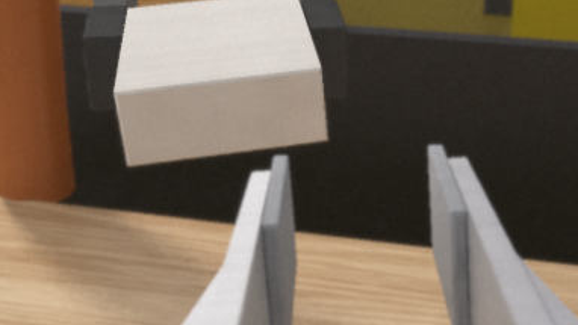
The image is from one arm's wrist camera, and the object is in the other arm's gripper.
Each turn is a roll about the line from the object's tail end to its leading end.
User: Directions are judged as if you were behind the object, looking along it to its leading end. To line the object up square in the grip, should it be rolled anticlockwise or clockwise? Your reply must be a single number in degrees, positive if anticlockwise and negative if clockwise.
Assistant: 4
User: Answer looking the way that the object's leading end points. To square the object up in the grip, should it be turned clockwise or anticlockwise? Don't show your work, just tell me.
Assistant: Anticlockwise
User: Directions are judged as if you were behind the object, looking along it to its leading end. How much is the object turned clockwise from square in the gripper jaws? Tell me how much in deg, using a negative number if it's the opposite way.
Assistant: 4
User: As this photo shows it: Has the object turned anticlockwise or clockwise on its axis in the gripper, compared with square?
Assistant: Anticlockwise
